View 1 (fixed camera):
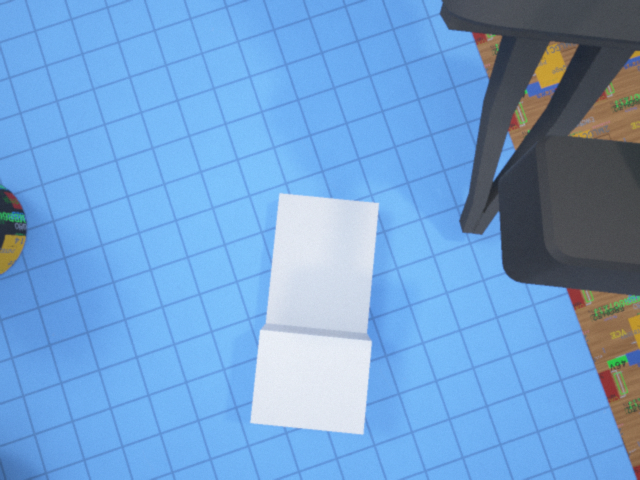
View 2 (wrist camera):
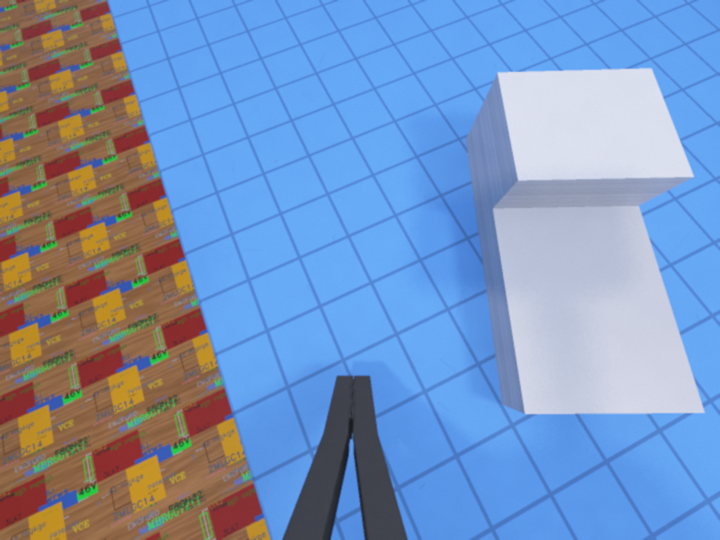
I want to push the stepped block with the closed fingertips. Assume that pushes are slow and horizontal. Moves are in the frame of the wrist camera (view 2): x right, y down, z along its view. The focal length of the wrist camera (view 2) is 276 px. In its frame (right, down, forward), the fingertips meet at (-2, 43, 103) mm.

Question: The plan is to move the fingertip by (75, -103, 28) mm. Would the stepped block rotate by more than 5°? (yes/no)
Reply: yes

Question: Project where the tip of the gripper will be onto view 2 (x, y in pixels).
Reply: (513, 144)
